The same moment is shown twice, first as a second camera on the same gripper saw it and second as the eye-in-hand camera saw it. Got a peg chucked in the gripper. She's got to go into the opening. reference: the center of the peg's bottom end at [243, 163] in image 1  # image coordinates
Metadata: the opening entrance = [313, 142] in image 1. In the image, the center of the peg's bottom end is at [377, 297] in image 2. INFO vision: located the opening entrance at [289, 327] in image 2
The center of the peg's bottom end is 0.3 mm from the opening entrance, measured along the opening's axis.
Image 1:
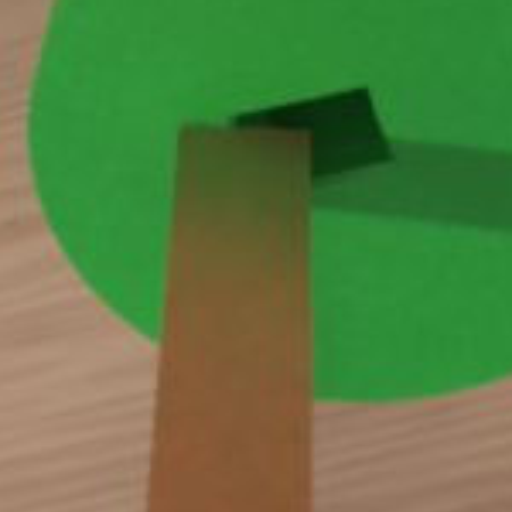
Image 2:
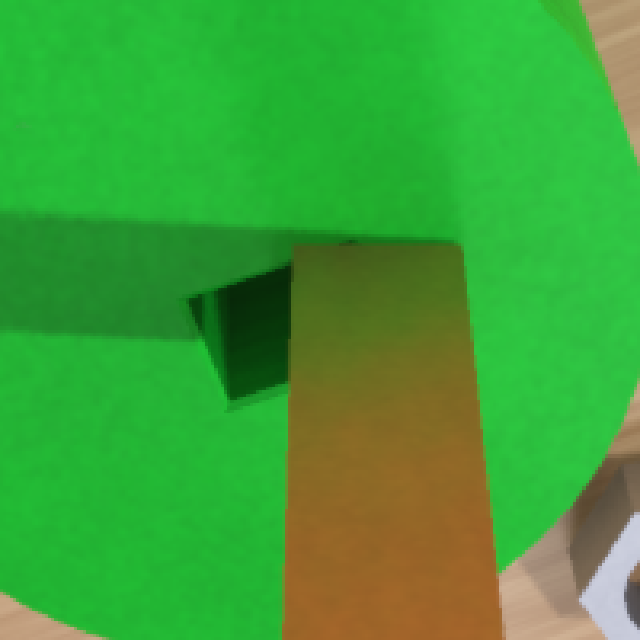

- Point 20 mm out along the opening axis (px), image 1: [304, 330]
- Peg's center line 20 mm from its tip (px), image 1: [236, 351]
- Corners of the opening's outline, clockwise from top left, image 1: [233, 119], [366, 90], [393, 165], [262, 193]
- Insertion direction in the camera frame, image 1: [0.07, -0.49, 0.87]
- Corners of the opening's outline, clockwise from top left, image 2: [186, 302], [352, 247], [390, 352], [229, 404]
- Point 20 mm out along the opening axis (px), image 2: [297, 506]
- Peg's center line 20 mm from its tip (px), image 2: [384, 477]
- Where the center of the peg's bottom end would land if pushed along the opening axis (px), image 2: [377, 294]
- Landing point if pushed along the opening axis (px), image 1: [243, 160]

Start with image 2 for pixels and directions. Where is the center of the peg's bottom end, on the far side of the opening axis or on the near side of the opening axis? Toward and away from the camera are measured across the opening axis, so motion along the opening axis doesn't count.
Near side

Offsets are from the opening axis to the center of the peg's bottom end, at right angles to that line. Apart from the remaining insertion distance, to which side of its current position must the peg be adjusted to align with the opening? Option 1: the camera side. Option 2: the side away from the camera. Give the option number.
2

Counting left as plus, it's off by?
-5.2 mm

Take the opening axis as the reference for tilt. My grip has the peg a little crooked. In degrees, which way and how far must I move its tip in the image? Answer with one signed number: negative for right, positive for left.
2°

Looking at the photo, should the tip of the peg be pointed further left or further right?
It should be pointed further left.

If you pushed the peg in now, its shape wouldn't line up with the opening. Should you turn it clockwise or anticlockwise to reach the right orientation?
Turn it anticlockwise.

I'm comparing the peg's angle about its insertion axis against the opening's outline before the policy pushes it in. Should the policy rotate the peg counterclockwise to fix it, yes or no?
Yes.
